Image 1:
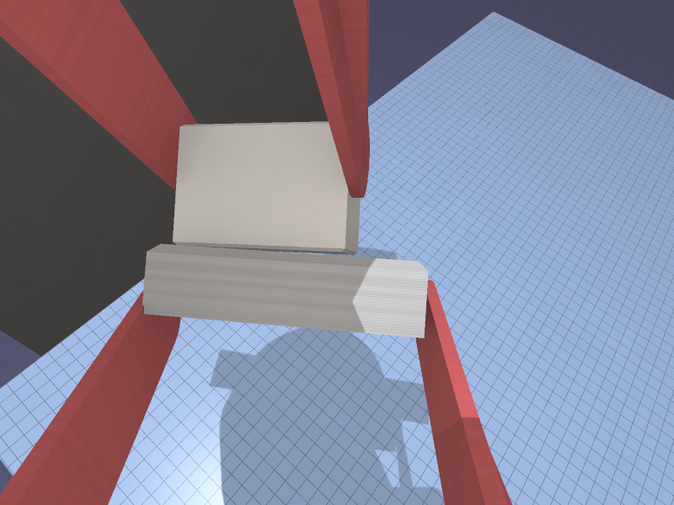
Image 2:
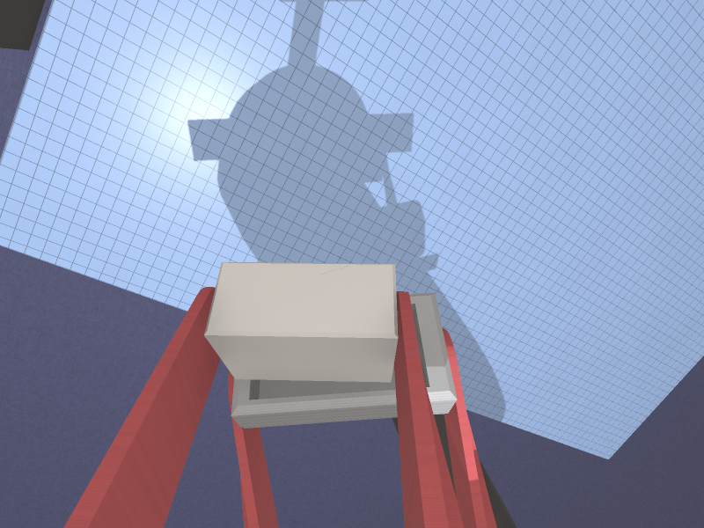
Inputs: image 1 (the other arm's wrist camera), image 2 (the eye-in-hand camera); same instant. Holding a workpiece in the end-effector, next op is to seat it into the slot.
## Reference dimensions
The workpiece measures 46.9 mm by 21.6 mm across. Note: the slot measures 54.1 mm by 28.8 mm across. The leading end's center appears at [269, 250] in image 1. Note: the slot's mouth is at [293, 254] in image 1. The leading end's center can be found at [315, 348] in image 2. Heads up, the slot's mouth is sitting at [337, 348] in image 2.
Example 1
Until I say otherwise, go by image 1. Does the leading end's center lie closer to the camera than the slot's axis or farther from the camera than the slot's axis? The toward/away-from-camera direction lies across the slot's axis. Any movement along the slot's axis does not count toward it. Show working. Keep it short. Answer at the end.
Image 1: leading end at [269, 250], slot at [293, 254]
Image 2: leading end at [315, 348], slot at [337, 348]
Let g be the gap along the axis, d the offset away from image 1's camera, and s the offset to the right in image 1
s ≈ -6.7 mm
In image 1 it looks 0.6 mm out along the axis: 1.0 g - 0.02 d = 0.6
In image 2 it looks 0.6 mm out along the axis: 0.39 g + 0.9 d + 0.2 s = 0.6
Solving: g = 0.6 mm, d = 1.9 mm
Answer: Farther

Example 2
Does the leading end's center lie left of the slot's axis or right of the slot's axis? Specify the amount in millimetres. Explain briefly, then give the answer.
Leading end at [269, 250], slot at [293, 254]
Gap along the axis ≈ 0.6 mm
Pushed straight in, it lands at [269, 252]
Its miss has a component of 24.0 px left
Scale that way ≈ 3.59 px/mm
Offset = 24.0 / 3.59 = 6.7 mm
Answer: 6.7 mm left

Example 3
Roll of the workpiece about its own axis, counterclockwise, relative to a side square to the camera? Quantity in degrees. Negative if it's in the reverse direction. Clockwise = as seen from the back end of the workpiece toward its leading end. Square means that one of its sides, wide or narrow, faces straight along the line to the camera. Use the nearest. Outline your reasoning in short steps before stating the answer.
Across its leading end, its midline runs from [196, 247] to [348, 253]
Square to the camera, that would run from [186, 245] to [348, 254]
So it's rolled about 21° clockwise
Answer: -21

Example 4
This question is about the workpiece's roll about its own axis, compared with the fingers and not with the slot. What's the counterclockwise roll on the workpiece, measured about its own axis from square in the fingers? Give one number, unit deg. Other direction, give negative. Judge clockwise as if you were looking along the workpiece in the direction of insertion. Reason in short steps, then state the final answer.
Across its leading end, its midline runs from [196, 247] to [348, 253]
Square in the fingers, that would run from [196, 247] to [348, 253]
So it's rolled about 0°
Answer: 0

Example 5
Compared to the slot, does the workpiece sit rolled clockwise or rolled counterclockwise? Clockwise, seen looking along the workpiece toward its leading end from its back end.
Clockwise

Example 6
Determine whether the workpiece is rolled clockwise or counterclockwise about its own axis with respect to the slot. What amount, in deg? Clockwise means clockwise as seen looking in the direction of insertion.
6 deg clockwise

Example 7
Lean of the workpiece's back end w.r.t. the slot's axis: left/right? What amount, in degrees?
1 deg left

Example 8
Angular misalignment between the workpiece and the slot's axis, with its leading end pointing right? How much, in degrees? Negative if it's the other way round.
1

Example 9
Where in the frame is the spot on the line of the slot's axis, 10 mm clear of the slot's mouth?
[296, 218]

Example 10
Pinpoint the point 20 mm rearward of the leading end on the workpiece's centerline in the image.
[273, 179]

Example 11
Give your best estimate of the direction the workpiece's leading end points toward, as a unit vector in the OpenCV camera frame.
[-0.05, 1.00, -0.03]

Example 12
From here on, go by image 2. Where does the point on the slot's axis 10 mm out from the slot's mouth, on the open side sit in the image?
[336, 335]

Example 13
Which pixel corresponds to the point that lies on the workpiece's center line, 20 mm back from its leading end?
[309, 319]

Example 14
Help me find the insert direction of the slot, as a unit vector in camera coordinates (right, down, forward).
[0.00, 0.56, 0.83]

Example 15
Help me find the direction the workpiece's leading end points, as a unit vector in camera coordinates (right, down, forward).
[0.02, 0.56, 0.83]

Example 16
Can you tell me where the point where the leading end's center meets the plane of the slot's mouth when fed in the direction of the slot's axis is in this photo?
[315, 349]
